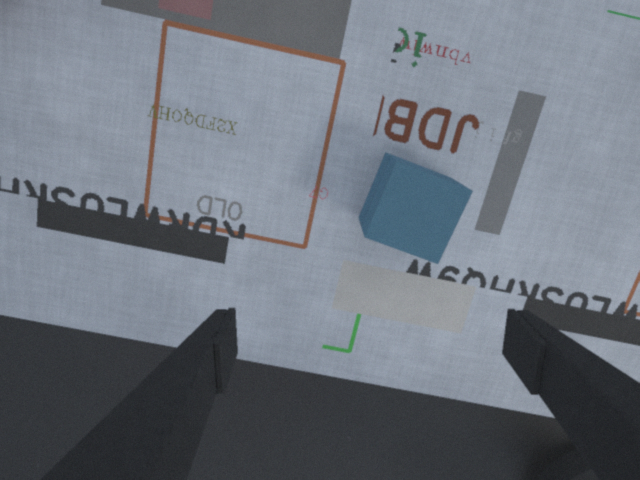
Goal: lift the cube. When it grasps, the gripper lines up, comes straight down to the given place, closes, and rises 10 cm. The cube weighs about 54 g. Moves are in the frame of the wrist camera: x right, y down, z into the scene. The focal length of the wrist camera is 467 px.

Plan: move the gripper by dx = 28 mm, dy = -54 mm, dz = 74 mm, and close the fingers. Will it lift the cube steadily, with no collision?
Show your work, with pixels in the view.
Open fingertips: (320, 193) and (502, 194)
Their height above the table: 26 mm
Way in: clear.
The fingers overlap it by 13 mm from their tips.
Width at the pads: 45 mm
Once gripped, the pads press on it about 10° from head-on.
Weight: about 54 g
Center of mass: (410, 205), 9 mm horizontally from the middle of where it's gripped
The pads can hold that.
Answer: Yes
